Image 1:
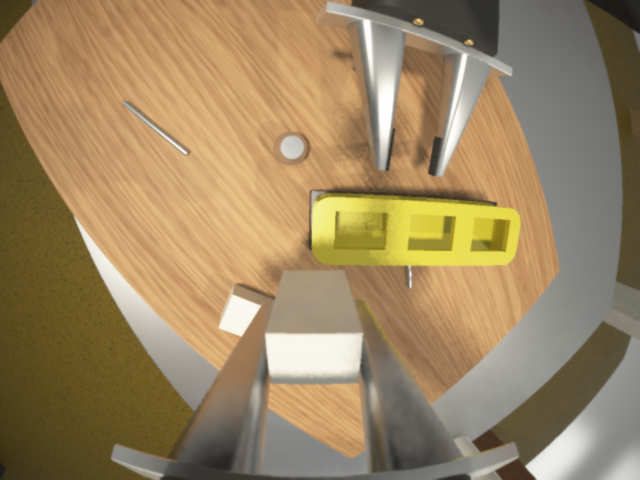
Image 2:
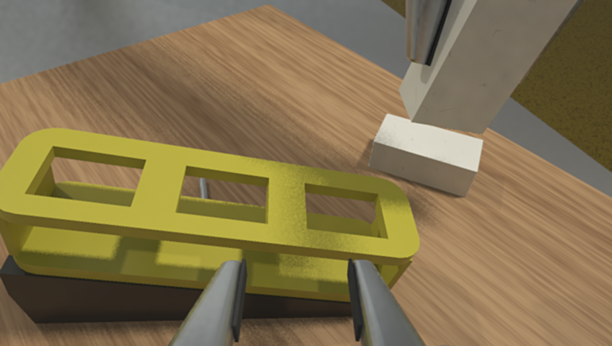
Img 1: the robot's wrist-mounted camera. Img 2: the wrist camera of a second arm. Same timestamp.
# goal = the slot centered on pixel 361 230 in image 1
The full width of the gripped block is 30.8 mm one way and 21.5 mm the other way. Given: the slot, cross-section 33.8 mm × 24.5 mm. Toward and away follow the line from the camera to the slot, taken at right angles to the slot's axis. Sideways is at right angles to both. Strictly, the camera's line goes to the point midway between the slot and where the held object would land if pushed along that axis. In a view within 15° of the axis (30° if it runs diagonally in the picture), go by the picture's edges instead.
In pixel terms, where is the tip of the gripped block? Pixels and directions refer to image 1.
(313, 289)
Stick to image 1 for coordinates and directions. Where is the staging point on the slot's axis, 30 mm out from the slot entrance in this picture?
(369, 242)
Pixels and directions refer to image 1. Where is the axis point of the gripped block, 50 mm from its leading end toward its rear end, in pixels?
(314, 343)
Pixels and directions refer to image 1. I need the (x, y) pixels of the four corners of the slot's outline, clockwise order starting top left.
(335, 210), (388, 212), (385, 250), (333, 249)
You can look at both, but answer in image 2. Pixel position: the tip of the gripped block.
(438, 112)
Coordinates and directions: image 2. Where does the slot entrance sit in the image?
(345, 210)
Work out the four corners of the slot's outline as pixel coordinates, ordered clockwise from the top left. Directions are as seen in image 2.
(304, 182), (378, 193), (388, 239), (307, 228)
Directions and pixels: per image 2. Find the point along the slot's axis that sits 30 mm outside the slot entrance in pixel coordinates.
(371, 158)
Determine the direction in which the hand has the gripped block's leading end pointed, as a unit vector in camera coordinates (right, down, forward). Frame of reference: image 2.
[-0.25, 0.69, 0.67]
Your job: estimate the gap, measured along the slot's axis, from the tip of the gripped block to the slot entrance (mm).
39.9 mm
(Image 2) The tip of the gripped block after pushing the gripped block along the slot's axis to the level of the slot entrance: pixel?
(399, 179)
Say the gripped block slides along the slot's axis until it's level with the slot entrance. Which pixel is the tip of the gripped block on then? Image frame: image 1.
(313, 265)
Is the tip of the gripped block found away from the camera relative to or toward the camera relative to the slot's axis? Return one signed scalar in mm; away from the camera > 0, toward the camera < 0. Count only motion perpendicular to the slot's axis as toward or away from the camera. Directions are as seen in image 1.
12.9
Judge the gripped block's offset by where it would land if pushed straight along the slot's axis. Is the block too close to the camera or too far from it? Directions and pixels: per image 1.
Too far
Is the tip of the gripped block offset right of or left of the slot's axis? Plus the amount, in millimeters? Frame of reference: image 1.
left, 35.3 mm
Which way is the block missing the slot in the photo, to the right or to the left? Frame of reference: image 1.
It's missing it to the left.
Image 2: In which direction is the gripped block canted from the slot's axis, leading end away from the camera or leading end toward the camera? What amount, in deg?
0°
